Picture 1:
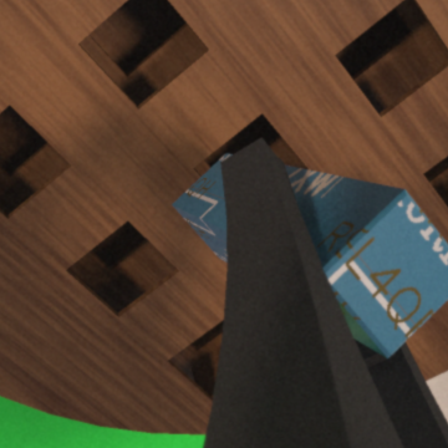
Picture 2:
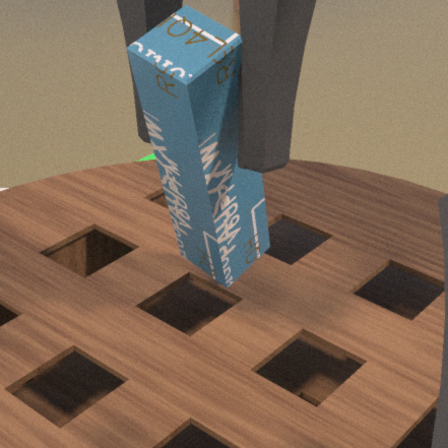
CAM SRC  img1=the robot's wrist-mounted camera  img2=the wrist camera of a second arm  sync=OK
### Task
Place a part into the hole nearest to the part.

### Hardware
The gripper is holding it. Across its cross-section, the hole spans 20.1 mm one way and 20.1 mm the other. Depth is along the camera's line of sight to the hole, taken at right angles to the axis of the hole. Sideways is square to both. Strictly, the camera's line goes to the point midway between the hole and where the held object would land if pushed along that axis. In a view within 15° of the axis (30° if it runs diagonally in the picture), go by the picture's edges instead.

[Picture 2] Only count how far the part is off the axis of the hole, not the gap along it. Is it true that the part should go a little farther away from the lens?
No

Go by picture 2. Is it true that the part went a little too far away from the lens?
Yes

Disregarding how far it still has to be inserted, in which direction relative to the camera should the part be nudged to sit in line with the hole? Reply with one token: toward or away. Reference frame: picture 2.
toward

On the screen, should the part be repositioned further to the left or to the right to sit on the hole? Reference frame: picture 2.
It should be repositioned further to the left.

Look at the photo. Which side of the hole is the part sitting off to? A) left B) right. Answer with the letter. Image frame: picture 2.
B

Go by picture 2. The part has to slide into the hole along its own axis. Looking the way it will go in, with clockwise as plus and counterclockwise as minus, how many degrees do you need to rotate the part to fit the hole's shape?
-2°

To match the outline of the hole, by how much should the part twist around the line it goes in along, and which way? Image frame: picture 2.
Anticlockwise, 2°.

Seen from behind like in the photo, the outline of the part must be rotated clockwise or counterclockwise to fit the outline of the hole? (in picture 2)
counterclockwise

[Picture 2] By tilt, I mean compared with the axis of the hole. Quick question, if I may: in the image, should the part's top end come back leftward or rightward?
It should come back 5° rightward.

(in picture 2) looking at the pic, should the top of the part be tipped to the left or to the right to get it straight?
right

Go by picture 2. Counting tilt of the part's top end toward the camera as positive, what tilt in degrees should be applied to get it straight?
-21°

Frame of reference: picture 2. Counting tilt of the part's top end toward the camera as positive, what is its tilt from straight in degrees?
21°
